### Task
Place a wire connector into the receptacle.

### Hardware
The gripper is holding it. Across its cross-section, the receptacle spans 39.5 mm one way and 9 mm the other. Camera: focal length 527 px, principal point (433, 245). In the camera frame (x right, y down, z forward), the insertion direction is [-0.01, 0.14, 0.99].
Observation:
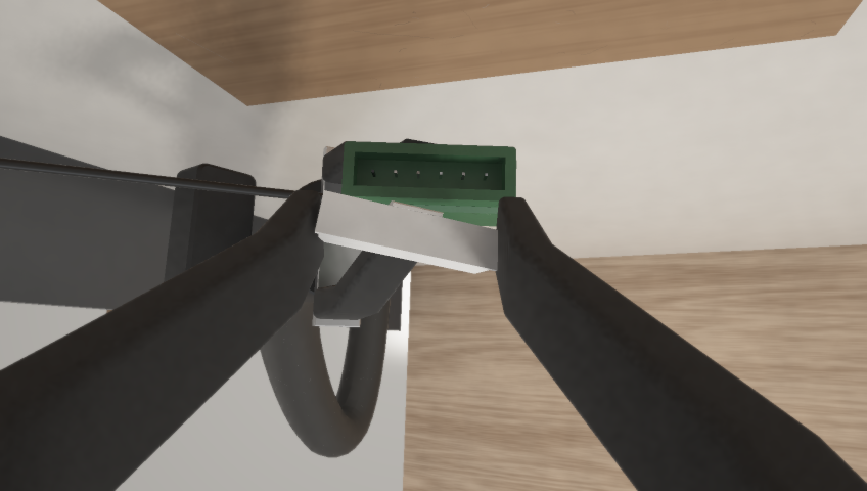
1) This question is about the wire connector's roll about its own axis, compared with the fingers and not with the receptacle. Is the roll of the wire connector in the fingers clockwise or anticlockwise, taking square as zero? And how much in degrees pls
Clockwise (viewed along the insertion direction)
clockwise, 9°
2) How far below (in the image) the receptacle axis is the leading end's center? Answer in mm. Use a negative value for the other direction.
19.4
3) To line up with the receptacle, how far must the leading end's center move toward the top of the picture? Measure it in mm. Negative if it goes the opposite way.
19.4
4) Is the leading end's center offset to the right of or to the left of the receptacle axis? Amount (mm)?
left, 6.7 mm
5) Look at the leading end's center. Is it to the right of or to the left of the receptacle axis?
left
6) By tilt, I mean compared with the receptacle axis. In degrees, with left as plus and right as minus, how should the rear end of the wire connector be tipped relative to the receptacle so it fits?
+12°
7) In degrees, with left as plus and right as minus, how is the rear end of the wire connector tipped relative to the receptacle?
-12°
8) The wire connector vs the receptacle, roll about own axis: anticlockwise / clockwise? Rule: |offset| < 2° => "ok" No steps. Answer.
clockwise
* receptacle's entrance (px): (429, 171)
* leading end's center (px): (401, 241)
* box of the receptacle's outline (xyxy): [352, 151, 505, 190]
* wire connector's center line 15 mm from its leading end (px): (412, 231)
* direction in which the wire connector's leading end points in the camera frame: [-0.21, 0.13, 0.97]
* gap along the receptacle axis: 5.9 mm
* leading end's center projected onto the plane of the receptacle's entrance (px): (403, 244)
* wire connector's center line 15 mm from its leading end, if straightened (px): (398, 230)
